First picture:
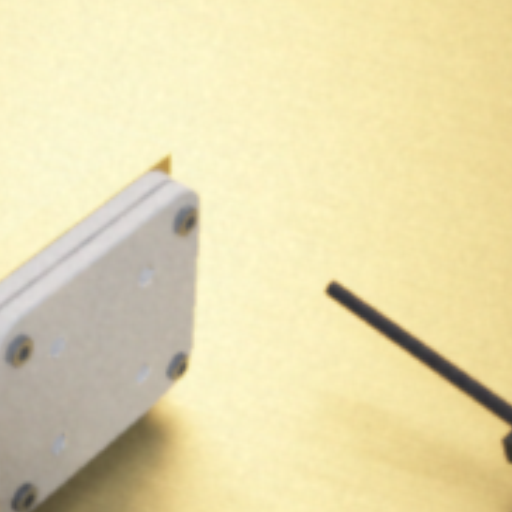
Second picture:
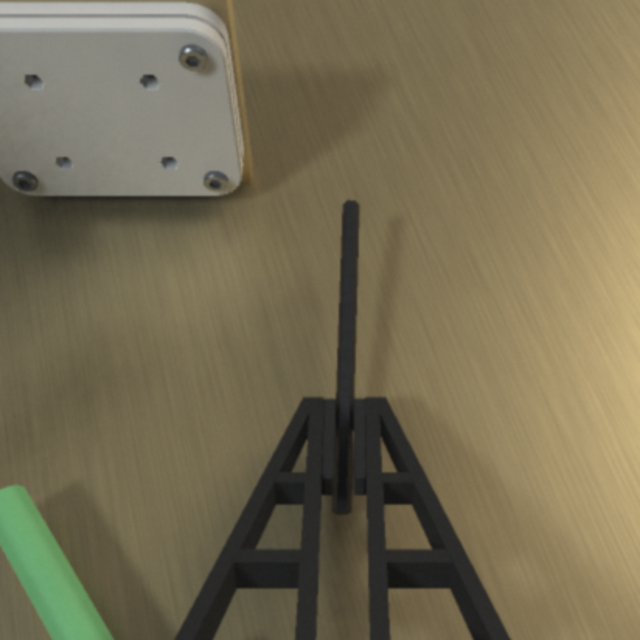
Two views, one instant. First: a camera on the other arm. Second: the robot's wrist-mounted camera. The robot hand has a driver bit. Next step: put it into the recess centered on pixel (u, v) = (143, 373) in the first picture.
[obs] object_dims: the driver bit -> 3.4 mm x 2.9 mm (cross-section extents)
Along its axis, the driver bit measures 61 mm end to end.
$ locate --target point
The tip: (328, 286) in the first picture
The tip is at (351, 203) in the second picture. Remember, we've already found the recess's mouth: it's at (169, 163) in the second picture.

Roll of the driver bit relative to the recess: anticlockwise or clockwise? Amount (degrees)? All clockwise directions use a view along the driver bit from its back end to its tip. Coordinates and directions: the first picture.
Hard to tell from this view: somewhere between 6° clockwise and 22° anticlockwise. I'd look again from closer, or from another side.

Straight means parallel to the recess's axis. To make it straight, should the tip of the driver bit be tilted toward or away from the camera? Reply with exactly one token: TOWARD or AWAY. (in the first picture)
AWAY

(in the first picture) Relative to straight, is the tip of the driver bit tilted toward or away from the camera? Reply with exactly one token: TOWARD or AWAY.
TOWARD

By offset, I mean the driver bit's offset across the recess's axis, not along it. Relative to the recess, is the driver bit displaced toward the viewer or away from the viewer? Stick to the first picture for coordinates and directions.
Away from the viewer

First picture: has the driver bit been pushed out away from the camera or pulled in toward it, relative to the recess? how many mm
pushed out away from the camera, 24.3 mm
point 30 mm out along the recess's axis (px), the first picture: (291, 457)
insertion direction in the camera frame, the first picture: [-0.80, -0.47, 0.38]
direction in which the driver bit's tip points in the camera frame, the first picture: [-0.76, -0.58, 0.28]
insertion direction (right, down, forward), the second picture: [0.00, -0.87, 0.50]
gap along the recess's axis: 11.5 mm
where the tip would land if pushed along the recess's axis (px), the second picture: (351, 159)
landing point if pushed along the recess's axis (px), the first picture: (274, 258)
